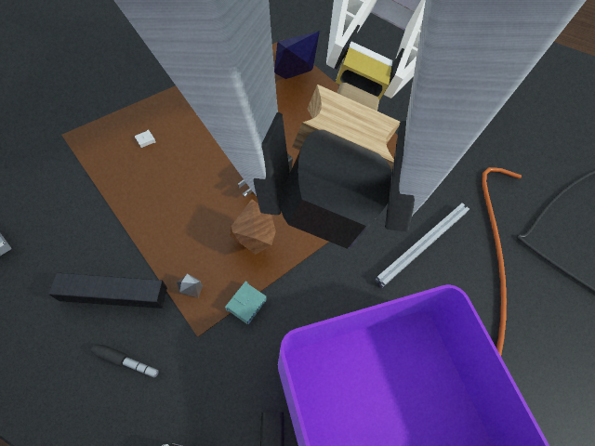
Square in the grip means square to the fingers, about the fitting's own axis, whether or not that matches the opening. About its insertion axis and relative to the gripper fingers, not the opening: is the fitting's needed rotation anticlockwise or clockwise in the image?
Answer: anticlockwise
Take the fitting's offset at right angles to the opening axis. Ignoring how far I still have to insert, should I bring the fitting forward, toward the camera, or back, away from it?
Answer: I should bring it back.
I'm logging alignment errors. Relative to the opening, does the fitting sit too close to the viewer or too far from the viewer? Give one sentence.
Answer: It sits too close to the viewer.
